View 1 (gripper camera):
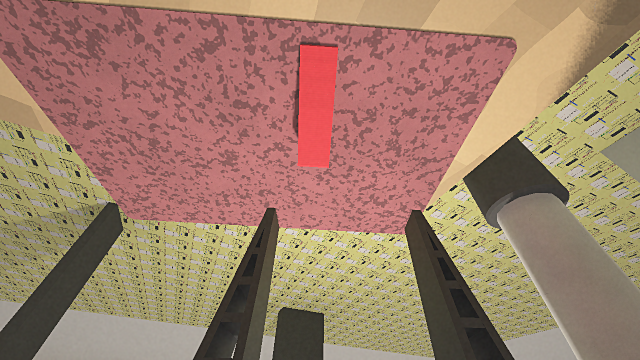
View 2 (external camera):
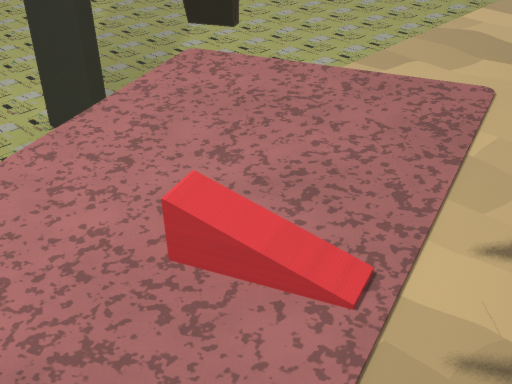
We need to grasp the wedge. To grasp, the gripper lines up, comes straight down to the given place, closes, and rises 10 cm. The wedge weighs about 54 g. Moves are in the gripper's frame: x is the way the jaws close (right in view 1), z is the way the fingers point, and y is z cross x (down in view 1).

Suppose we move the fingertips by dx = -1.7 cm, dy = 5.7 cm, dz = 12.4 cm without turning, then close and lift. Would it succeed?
Yes.

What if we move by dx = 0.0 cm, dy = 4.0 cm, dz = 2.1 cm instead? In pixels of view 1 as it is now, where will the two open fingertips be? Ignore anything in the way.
[288, 227] and [386, 229]

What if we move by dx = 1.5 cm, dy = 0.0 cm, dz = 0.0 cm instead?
[306, 218] and [438, 220]

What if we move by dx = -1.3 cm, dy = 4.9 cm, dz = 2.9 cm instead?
[274, 225] and [365, 227]

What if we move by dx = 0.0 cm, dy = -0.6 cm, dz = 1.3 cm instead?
[279, 191] and [405, 193]

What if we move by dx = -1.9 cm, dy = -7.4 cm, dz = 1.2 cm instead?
[202, 60] and [399, 61]

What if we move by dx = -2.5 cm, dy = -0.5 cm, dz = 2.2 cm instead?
[239, 180] and [357, 182]

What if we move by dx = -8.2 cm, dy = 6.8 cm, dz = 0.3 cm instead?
[177, 269] and [269, 271]

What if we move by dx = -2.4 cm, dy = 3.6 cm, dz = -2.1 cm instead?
[238, 285] and [358, 287]
